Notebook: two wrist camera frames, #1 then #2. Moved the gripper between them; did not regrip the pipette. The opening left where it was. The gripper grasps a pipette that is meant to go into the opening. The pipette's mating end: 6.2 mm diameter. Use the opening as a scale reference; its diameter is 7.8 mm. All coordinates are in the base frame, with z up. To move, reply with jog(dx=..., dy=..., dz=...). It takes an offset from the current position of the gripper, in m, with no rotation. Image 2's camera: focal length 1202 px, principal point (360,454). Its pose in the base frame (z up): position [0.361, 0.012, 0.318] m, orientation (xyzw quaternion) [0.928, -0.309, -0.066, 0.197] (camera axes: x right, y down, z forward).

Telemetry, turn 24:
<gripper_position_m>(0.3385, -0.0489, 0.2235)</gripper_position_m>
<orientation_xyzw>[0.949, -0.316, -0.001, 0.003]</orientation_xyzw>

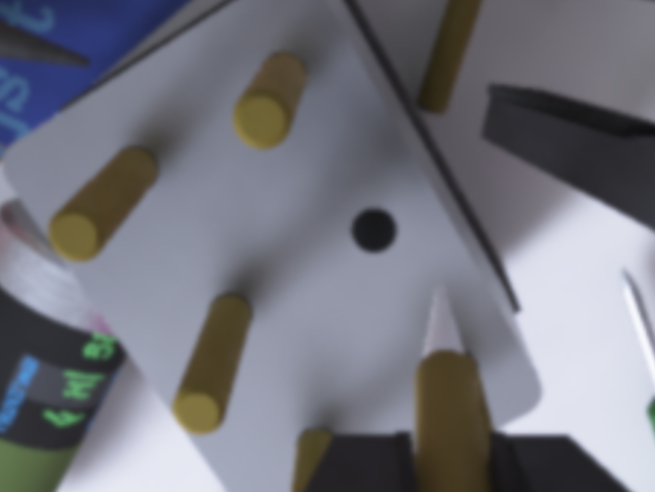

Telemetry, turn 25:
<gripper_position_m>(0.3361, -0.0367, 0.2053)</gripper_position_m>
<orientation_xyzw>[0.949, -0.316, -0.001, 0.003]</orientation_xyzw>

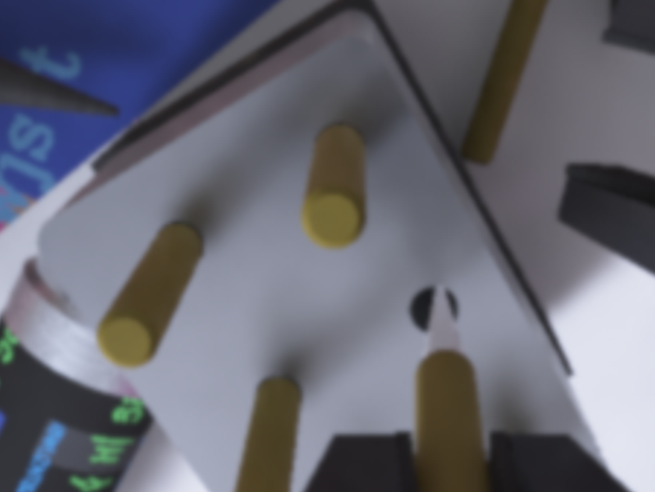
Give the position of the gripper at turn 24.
(0.3385, -0.0489, 0.2235)

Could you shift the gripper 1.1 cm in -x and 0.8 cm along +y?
jog(dx=-0.0110, dy=0.0080, dz=0.0000)
